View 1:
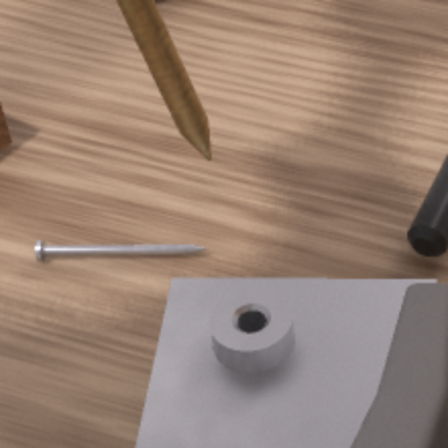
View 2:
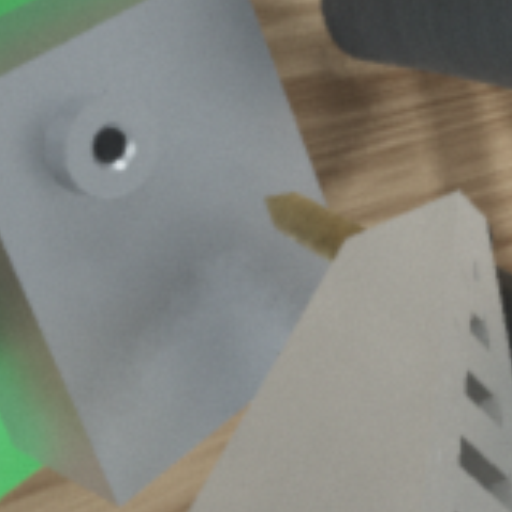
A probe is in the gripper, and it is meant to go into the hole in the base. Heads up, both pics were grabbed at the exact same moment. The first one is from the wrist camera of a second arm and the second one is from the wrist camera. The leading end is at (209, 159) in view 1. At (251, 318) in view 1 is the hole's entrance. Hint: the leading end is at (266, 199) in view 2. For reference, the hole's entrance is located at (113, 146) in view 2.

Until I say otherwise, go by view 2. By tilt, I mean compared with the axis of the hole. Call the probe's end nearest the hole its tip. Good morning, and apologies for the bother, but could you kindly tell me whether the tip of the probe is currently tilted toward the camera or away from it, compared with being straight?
Away

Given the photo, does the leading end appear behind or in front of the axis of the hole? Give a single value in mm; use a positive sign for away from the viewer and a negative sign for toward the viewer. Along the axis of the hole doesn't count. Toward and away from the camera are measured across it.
-1.2

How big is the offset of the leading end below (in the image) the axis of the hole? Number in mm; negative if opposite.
2.5

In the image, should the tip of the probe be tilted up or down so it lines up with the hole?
down

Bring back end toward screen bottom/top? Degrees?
Toward screen top, 7°

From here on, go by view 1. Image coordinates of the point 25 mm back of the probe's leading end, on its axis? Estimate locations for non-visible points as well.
(146, 23)

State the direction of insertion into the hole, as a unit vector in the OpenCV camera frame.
[-0.04, 0.74, 0.67]

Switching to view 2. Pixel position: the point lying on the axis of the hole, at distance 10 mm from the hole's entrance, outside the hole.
(153, 154)

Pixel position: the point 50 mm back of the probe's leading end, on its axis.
(506, 337)

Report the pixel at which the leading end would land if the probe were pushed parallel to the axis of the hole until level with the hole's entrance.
(100, 163)

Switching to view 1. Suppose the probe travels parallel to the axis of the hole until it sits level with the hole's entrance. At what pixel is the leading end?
(235, 323)

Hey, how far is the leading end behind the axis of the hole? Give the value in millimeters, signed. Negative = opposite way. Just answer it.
-0.5
